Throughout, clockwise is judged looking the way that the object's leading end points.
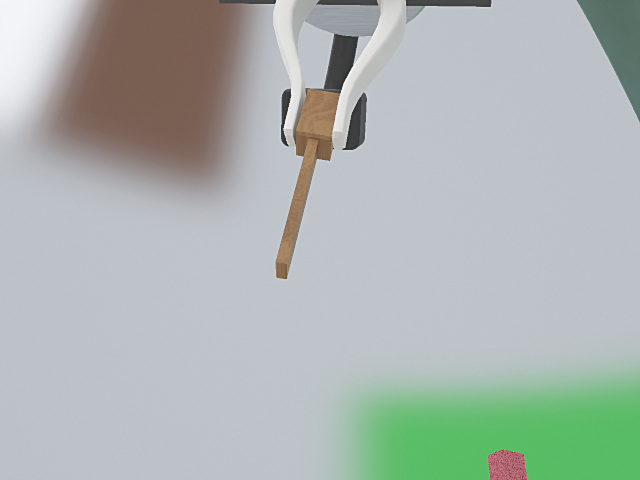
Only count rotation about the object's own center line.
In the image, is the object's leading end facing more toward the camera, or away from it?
Toward
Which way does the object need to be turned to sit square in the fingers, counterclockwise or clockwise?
Clockwise
